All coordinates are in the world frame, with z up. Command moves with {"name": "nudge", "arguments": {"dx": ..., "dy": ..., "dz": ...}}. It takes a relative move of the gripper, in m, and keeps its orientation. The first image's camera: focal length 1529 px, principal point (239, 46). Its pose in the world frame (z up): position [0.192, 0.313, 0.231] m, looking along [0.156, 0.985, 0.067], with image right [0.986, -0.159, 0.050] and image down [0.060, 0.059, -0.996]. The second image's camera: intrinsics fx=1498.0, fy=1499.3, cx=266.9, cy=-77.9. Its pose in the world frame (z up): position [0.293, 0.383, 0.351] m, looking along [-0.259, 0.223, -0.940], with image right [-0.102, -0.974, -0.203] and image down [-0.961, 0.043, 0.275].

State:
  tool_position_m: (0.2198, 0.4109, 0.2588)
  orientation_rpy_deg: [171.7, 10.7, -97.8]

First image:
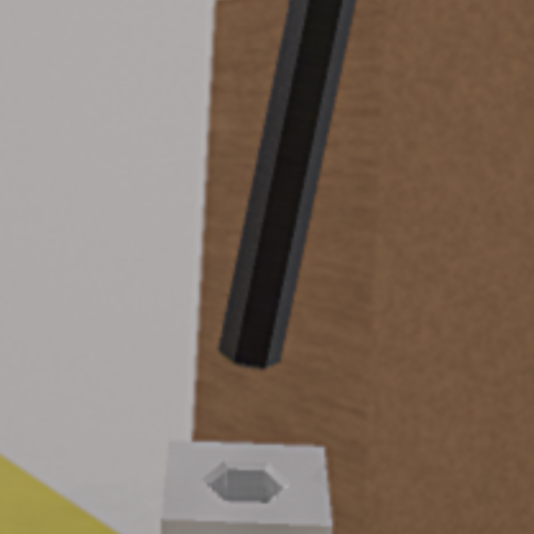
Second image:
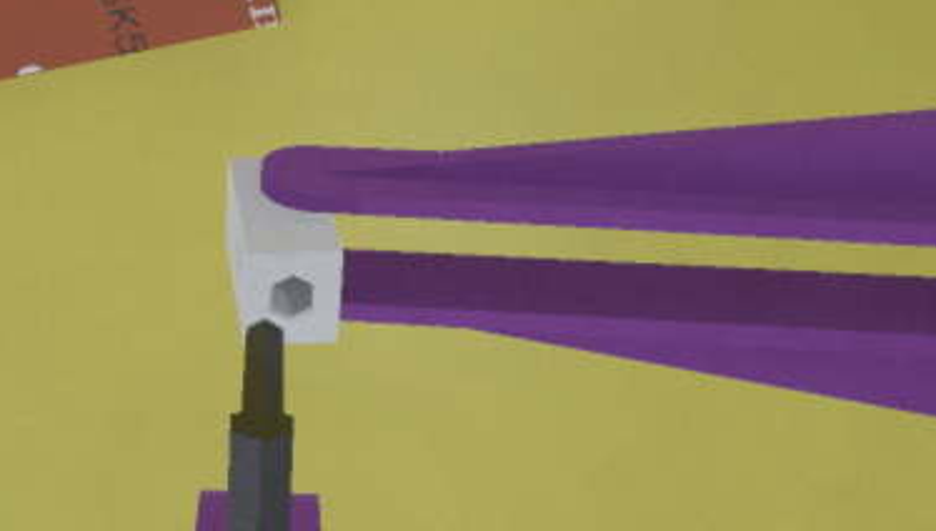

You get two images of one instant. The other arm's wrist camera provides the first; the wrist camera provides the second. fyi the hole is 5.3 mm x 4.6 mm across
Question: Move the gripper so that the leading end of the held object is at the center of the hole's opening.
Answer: {"name": "nudge", "arguments": {"dx": 0.0000, "dy": -0.0015, "dz": -0.0081}}
